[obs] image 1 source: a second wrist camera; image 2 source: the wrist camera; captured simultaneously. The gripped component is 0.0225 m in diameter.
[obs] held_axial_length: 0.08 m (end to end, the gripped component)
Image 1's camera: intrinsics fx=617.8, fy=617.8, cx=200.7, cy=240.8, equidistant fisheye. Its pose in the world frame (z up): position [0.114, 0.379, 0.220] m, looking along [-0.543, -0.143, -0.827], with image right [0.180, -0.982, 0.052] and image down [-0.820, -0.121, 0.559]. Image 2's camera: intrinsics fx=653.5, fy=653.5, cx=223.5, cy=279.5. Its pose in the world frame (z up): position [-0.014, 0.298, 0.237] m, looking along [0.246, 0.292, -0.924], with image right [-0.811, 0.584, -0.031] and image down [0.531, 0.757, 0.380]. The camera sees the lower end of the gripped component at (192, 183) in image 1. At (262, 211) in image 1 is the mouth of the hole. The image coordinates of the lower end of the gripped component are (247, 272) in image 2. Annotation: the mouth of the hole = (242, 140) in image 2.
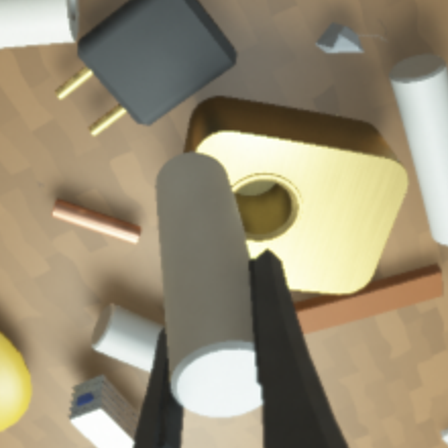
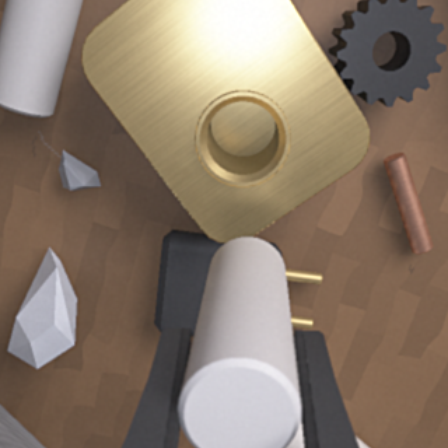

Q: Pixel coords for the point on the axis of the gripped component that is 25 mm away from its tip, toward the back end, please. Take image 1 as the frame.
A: (200, 229)
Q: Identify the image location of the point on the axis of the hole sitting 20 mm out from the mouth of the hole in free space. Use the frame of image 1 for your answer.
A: (270, 242)
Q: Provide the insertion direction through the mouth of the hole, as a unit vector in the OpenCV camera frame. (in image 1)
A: [-0.05, -0.56, 0.83]
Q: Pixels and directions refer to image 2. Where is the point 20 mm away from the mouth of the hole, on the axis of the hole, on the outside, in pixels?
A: (242, 153)
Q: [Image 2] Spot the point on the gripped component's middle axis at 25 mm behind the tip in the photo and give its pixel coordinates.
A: (245, 303)
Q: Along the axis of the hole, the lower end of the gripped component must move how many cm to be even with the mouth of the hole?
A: 2.2 cm
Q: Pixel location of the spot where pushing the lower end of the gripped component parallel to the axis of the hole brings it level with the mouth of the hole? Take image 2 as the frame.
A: (247, 247)
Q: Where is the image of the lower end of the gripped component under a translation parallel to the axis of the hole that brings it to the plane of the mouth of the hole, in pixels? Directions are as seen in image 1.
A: (189, 151)
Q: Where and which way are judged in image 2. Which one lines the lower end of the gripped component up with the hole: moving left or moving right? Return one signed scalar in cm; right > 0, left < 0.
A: -0.2
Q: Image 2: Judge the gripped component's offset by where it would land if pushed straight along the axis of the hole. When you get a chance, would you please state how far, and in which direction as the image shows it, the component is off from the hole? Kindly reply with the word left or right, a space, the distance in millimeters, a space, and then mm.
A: right 2 mm
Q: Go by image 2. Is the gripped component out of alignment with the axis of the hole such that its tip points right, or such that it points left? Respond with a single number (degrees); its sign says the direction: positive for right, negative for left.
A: 1
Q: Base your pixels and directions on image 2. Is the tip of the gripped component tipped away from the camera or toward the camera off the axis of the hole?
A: away
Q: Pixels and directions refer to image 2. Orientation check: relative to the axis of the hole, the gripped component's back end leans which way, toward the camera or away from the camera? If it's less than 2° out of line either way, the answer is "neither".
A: toward
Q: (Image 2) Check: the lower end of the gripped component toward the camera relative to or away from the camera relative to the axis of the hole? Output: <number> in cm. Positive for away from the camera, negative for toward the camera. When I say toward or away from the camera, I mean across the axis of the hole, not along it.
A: 3.5
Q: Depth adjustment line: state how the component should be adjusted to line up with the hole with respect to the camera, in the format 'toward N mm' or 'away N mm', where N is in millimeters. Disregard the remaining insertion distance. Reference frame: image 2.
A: toward 35 mm
